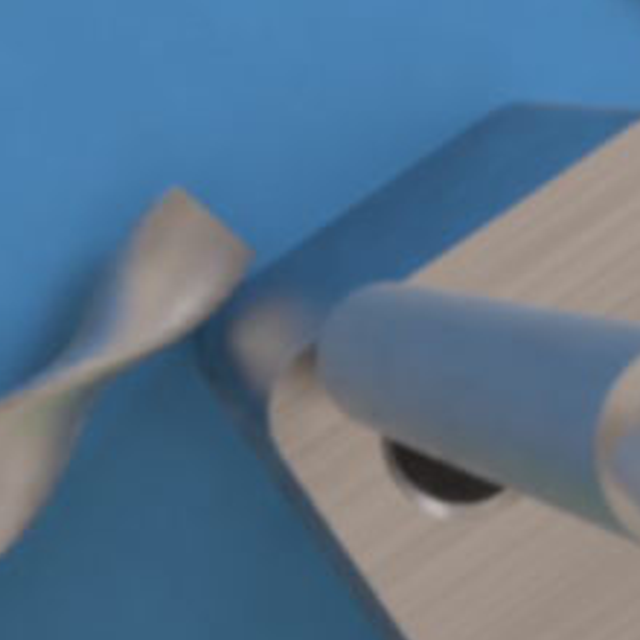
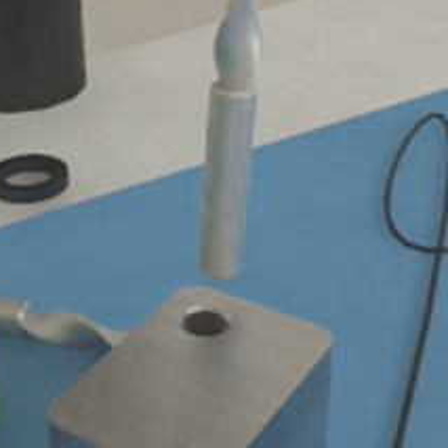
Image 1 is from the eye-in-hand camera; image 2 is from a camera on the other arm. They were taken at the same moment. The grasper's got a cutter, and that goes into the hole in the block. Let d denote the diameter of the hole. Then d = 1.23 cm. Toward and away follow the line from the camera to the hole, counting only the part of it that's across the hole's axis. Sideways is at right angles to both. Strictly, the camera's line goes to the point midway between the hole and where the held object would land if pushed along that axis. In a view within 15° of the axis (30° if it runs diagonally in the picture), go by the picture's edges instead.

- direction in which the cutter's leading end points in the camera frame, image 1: [-0.05, 0.05, 1.00]
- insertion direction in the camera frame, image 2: [0.05, 0.90, 0.43]
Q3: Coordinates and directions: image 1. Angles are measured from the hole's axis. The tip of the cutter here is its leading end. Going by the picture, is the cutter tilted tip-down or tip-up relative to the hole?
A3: tip-down
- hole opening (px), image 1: (465, 436)
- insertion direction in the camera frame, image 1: [-0.02, -0.02, 1.00]
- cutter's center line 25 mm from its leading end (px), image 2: (225, 190)
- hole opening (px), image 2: (204, 320)
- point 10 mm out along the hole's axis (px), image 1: (505, 461)
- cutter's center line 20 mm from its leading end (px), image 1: (475, 381)
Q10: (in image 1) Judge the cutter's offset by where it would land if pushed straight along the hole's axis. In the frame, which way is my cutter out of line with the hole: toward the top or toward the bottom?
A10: top
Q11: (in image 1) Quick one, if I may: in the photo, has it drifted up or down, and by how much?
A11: Up, 2 mm
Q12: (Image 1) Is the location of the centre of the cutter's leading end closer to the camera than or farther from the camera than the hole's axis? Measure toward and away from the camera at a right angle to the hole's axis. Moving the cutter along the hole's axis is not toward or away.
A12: closer
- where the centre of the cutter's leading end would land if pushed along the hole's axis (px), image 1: (358, 339)
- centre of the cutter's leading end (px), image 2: (218, 269)
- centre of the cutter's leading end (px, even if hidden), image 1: (386, 355)
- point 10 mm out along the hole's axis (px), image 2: (204, 289)
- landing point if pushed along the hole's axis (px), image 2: (218, 295)
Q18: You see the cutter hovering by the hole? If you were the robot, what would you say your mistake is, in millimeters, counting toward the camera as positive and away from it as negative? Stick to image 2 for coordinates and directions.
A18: -12 mm
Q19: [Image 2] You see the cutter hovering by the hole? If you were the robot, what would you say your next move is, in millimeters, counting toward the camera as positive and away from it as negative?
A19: +12 mm
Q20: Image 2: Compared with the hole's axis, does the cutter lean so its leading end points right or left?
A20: left
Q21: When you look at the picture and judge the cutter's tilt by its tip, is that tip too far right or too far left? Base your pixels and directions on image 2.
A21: The tip is too far left.
